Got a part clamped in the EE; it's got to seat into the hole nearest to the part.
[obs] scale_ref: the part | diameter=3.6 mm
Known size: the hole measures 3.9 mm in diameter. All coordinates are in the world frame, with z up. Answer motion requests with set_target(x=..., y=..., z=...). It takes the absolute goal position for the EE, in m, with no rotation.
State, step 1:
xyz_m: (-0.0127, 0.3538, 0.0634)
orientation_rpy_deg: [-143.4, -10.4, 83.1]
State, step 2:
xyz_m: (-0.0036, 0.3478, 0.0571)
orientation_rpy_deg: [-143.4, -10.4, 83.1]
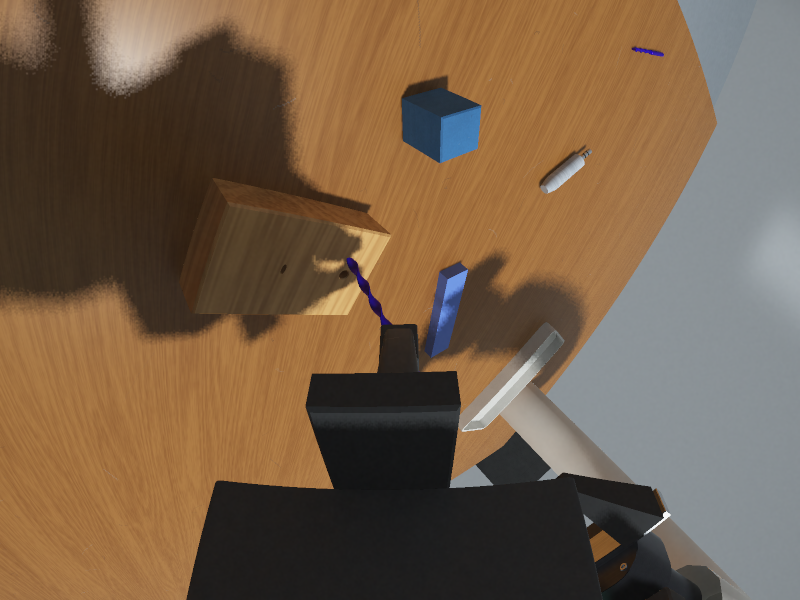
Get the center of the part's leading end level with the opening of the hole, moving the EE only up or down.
set_target(x=-0.0036, y=0.3478, z=0.0547)
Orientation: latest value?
[-143.4, -10.4, 83.1]
